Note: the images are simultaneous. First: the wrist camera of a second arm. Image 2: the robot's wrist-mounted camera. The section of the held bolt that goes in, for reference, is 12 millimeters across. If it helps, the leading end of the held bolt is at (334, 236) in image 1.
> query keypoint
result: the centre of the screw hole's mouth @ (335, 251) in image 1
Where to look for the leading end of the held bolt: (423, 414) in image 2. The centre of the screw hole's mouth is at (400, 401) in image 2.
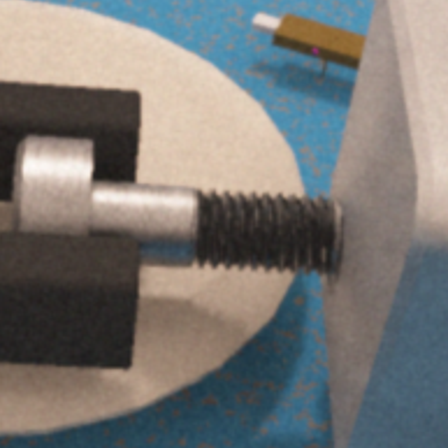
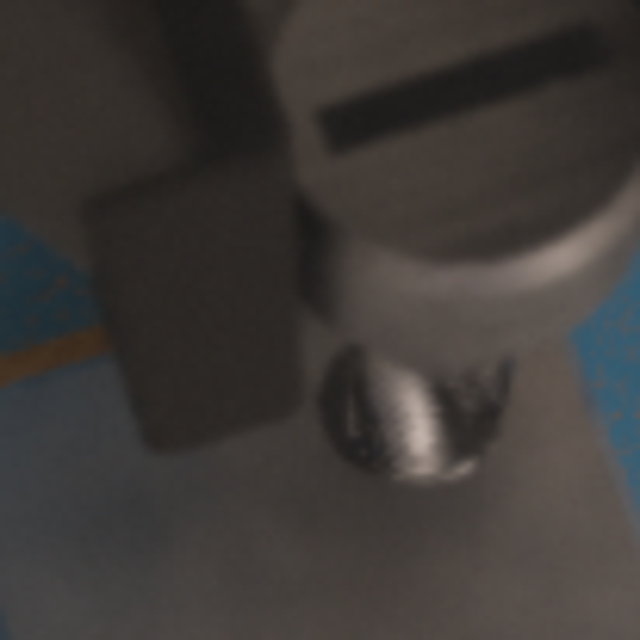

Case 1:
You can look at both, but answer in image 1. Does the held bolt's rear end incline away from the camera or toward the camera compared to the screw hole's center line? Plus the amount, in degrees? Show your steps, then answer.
If it were straight, the held bolt would be seen about 80° from end-on
It's seen about 79° from end-on
Its rear end leans 80 - 79 = 1° toward the camera, so its tip points away from the camera
=> Toward, 1°

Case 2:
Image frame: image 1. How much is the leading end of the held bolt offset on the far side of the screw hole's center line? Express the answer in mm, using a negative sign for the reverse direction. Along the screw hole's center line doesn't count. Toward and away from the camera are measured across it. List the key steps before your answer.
Image 1: tip at (334, 236), screw hole at (335, 251)
Image 2: tip at (423, 414), screw hole at (400, 401)
Let g be the gap along the axis, d the offset away from image 1's camera, and s the offset downward in image 1
s ≈ -2.1 mm
In image 1 it looks 0.3 mm out along the axis: 0.99 g + 0.17 d = 0.3
In image 2 it looks -0.7 mm out along the axis: 0.39 g + 0.86 d + 0.33 s = -0.7
Solving: g = 0.3 mm, d = -0.2 mm
=> -0.2
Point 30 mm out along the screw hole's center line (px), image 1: (127, 233)
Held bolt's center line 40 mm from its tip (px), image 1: (55, 219)
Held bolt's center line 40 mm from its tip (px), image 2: (456, 141)
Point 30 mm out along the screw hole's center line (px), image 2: (432, 209)
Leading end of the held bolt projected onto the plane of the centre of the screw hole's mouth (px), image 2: (423, 415)
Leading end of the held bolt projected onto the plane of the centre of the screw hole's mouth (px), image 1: (336, 236)
